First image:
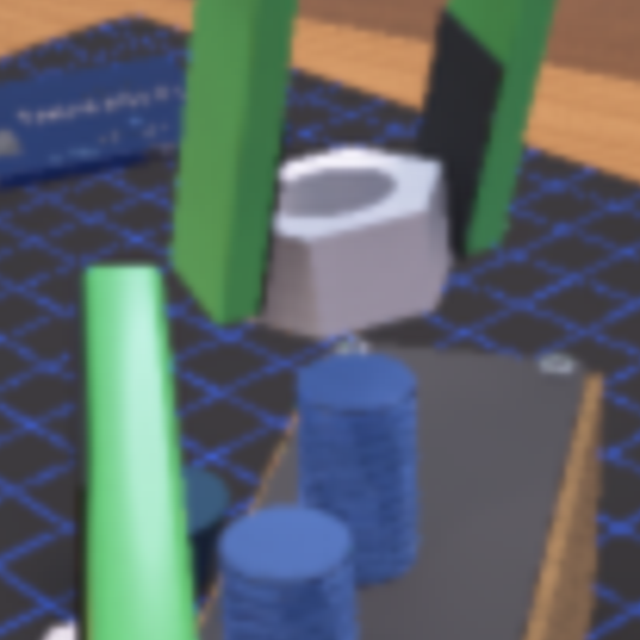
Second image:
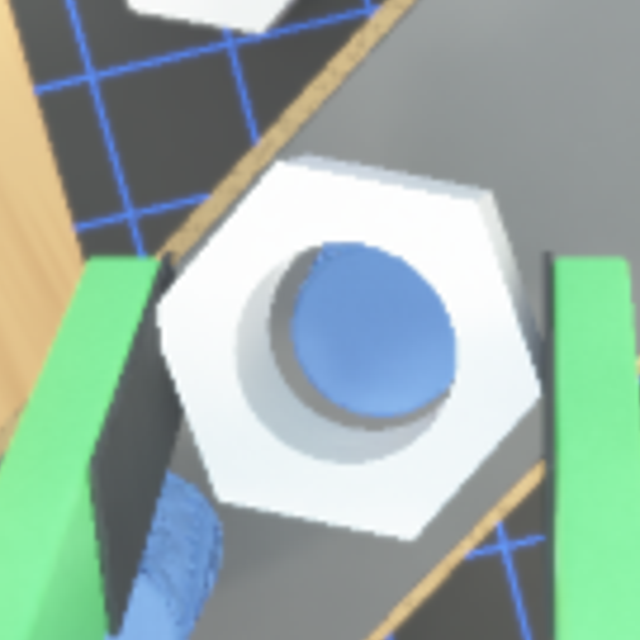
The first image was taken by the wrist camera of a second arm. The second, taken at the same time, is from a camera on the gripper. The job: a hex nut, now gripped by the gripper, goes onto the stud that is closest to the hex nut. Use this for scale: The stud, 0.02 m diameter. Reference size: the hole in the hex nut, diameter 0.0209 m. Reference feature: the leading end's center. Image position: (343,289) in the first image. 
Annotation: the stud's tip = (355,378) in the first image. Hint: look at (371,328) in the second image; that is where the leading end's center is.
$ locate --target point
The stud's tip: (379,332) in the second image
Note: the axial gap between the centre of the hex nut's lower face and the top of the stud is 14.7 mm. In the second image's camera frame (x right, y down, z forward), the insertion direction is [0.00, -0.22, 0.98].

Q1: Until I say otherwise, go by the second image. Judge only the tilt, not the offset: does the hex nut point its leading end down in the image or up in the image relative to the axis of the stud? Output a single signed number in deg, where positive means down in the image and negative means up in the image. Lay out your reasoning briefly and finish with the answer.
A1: Leading end at (371,328)
10 mm back along its center line: (356,342)
If it were straight, that would be at (362,351)
The difference has a component of 8.6 px up in the image
At about 10.18 px/mm, that's 8.6 / 10.18 = 0.8 mm
Its tail end leans asin(0.8 / 10) = 5° that way, so its leading end points down in the image
So: 5
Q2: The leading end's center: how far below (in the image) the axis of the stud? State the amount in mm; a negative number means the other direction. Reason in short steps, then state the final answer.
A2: Leading end at (371,328), stud at (379,332)
Gap along the axis ≈ 14.7 mm
Pushed straight on, it lands at (381,299)
Its miss has a component of 33.0 px up in the image
Scale that way ≈ 9.05 px/mm
Offset = 33.0 / 9.05 = 3.6 mm
So: -3.6
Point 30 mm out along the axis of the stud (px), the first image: (351,210)
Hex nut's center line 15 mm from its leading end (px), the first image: (332,203)
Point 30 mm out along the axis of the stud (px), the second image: (355,402)
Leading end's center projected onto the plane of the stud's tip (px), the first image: (345,369)
